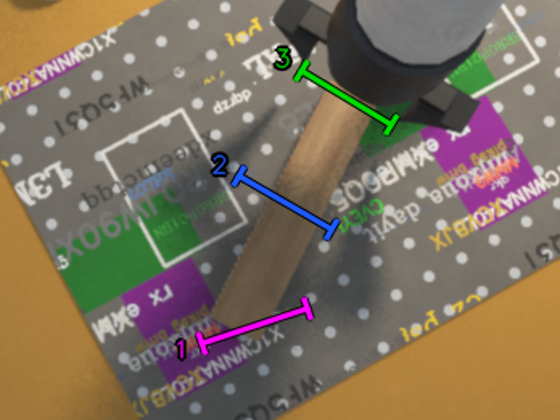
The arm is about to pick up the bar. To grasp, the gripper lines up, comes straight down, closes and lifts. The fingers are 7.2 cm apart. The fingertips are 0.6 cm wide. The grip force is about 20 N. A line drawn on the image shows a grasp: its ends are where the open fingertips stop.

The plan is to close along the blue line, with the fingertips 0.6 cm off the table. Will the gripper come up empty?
No
